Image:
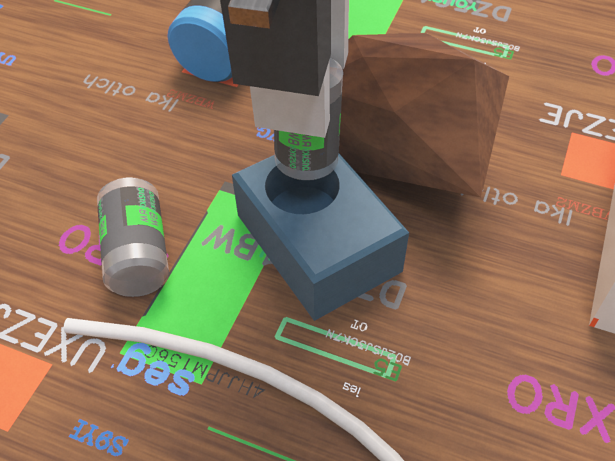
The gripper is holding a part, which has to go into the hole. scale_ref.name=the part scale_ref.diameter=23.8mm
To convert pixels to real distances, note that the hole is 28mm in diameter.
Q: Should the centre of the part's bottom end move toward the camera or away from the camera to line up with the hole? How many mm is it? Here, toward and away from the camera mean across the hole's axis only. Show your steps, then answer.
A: Leading end at [306, 162], hole at [302, 184]
Gap along the axis ≈ 3.1 mm
Pushed straight in, it lands at [306, 168]
Its miss has a component of 16.6 px away from the camera
Scale that way ≈ 2.01 px/mm
Offset = 16.6 / 2.01 = 8.3 mm
=> Toward, 8.3 mm
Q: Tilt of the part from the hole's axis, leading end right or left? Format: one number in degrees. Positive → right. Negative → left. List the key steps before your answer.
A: Leading end at [306, 162]
10 mm back along its center line: [306, 141]
If it were straight, that would be at [305, 144]
The difference has a component of 0.8 px right
At about 2.72 px/mm, that's 0.8 / 2.72 = 0.3 mm
Its upper end leans asin(0.3 / 10) = 2° that way, so its leading end points left
=> -2
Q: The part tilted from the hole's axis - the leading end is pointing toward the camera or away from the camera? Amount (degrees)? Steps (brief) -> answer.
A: If it were straight, the part would be seen about 42° from end-on
It's seen about 49° from end-on
Its upper end leans 49 - 42 = 7° away from the camera, so its leading end points toward the camera
=> Toward, 7°
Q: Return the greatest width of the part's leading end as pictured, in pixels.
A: 52 px
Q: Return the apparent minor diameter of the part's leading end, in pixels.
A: 34 px
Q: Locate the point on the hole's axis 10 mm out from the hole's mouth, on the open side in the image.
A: [301, 167]
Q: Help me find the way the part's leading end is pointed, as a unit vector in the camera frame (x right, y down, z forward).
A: [-0.01, 0.70, 0.72]
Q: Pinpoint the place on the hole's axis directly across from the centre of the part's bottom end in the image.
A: [302, 179]
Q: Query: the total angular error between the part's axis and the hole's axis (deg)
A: 8°
